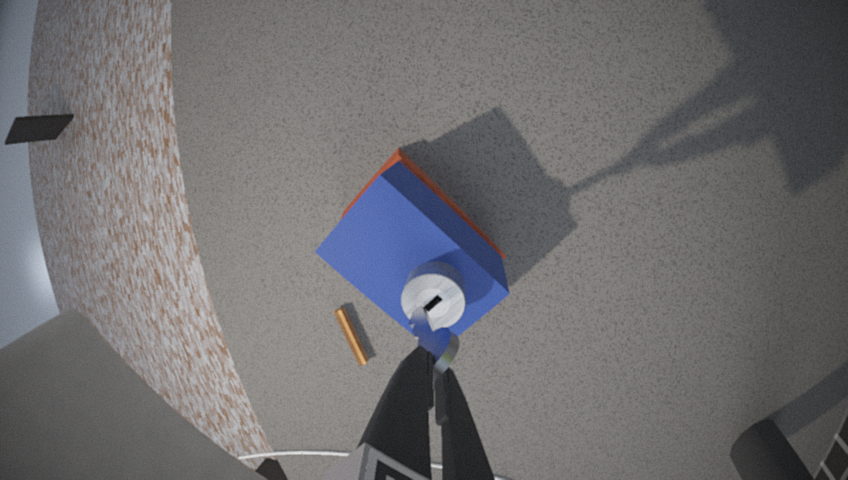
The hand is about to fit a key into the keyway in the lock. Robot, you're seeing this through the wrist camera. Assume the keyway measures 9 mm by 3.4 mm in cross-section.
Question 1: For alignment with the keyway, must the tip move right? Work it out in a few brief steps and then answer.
Tip at (416, 312), keyway at (433, 303)
Gap along the axis ≈ 3.4 mm
Pushed straight in, it lands at (417, 308)
Its miss has a component of 14.6 px left
Scale that way ≈ 2.37 px/mm
Offset = 14.6 / 2.37 = 6.2 mm
=> yes
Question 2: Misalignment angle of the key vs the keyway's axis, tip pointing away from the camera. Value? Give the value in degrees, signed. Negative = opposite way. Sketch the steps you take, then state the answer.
Tip at (416, 312)
50 mm back along its center line: (436, 367)
If it were straight, that would be at (394, 397)
The difference has a component of 31.9 px towards the camera
At about 2.39 px/mm, that's 31.9 / 2.39 = 13.3 mm
Its back end leans asin(13.3 / 50) = 15° that way, so its tip points away from the camera
=> 15
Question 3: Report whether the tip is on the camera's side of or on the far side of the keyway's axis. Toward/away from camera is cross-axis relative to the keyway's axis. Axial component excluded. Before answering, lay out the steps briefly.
Tip at (416, 312), keyway at (433, 303)
Gap along the axis ≈ 3.4 mm
Pushed straight in, it lands at (417, 308)
Its miss has a component of 8.1 px away from the camera
Scale that way ≈ 2.01 px/mm
Offset = 8.1 / 2.01 = 4.0 mm
=> far side
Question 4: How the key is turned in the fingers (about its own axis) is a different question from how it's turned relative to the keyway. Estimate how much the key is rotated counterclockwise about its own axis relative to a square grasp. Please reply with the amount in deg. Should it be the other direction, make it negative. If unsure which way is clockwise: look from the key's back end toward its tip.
-1
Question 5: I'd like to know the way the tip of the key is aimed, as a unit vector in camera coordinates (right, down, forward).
[-0.14, -0.12, 0.98]
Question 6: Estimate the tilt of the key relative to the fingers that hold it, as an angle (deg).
10
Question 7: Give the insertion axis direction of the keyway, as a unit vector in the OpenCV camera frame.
[0.11, -0.35, 0.93]
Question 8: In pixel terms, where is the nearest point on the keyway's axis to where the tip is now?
(432, 307)
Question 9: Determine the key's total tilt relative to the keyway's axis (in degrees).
19
